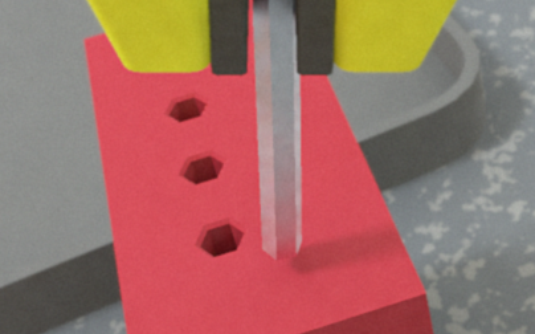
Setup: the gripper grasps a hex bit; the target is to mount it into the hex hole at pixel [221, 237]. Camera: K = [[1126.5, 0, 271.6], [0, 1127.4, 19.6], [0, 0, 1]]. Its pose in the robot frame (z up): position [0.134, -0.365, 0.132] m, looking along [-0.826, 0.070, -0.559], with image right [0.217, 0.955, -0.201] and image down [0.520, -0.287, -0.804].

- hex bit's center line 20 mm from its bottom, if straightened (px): (230, 63)
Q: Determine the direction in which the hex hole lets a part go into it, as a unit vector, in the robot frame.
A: [0.00, 0.00, -1.00]
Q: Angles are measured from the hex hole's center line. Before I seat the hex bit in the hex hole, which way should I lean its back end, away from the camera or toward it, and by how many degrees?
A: Away from the camera, by 5 degrees.
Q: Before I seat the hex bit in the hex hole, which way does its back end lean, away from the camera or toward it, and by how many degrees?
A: Toward the camera, by 5 degrees.
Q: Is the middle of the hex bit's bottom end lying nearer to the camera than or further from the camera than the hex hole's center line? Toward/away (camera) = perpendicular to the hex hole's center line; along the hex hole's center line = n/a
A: nearer
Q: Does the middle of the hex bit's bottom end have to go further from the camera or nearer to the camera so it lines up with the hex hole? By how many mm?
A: further, 6 mm
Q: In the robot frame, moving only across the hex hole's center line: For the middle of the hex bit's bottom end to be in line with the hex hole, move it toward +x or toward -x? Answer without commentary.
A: -x
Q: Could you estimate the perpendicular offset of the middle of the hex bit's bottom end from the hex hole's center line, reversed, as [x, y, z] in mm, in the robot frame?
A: [-5.7, -4.9, 0.0]
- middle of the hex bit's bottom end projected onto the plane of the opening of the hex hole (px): (287, 265)
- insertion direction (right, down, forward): [0.20, 0.80, 0.56]
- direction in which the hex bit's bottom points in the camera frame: [0.02, 0.80, 0.61]
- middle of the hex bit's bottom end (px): (282, 246)
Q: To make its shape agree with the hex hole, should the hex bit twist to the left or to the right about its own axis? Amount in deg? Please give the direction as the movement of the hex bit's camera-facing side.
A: left, 1°
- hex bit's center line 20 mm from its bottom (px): (277, 66)
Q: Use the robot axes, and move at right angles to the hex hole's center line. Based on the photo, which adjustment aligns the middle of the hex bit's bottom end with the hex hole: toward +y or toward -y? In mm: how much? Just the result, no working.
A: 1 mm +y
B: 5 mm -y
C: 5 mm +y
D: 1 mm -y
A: B
